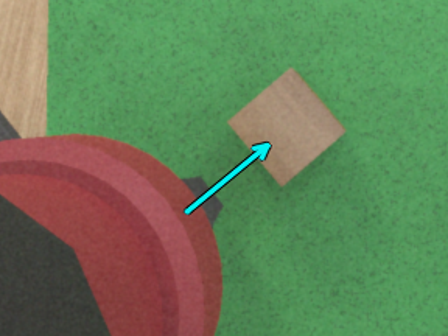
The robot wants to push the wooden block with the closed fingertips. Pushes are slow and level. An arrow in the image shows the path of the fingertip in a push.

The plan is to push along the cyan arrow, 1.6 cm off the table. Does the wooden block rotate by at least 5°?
No
